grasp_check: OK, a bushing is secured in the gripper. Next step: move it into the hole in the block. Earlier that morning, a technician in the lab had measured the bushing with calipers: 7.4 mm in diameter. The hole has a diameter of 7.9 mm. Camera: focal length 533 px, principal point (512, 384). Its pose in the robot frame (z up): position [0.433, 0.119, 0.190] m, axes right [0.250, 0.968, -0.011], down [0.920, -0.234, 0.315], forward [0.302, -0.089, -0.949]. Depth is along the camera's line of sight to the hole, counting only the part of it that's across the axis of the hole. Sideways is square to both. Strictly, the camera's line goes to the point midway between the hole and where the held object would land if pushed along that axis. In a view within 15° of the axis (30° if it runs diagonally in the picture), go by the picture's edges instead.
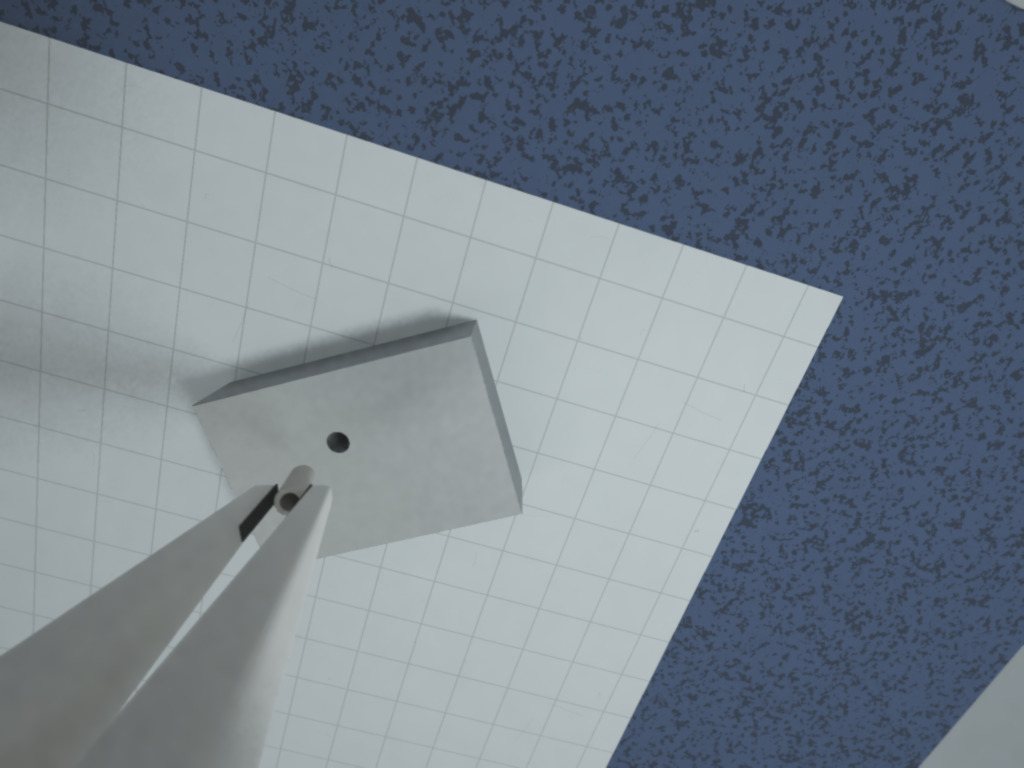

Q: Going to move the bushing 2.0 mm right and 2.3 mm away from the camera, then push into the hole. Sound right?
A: No. That move goes the wrong way. Tilt the bushing's tail end 3° left and 21° away from the camera, pivoting on its tip. Shift the bushing 2.0 mm right and 2.3 mm towards the camera. Then guide it straight in.

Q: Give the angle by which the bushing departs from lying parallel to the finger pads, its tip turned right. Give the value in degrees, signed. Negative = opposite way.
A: -16

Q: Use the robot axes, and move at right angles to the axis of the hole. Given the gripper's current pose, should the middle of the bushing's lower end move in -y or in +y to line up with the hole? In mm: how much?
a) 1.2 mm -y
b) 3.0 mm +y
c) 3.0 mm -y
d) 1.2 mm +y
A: b

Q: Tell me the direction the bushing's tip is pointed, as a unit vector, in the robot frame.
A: [0.17, -0.32, -0.93]

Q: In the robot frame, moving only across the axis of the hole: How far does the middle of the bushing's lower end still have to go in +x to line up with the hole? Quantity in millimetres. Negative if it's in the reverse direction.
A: 0.3

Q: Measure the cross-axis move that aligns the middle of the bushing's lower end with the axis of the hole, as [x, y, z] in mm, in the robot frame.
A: [0.3, 3.0, 0.0]

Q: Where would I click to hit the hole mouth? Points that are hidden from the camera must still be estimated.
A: (338, 442)

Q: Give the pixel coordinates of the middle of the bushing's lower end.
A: (302, 477)

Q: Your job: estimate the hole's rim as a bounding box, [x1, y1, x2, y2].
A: [326, 431, 349, 453]

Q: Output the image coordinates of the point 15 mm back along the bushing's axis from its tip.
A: (296, 489)

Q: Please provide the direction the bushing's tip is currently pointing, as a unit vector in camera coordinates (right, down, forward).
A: [-0.26, -0.06, 0.96]

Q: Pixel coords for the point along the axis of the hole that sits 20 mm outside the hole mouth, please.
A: (317, 470)

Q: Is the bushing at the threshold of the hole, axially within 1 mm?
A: no

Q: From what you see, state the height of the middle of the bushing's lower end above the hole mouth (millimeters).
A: 23.7

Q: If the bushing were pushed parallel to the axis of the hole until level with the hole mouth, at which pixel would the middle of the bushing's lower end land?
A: (329, 443)

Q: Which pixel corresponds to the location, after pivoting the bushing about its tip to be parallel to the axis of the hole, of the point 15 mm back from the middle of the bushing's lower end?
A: (281, 503)
